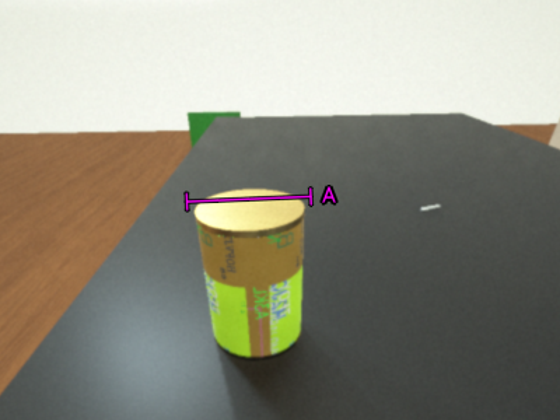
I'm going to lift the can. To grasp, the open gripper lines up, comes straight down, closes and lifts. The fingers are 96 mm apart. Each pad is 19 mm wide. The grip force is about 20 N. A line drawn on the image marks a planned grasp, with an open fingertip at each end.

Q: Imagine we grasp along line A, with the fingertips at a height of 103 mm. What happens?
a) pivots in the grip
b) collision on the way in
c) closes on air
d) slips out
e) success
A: d
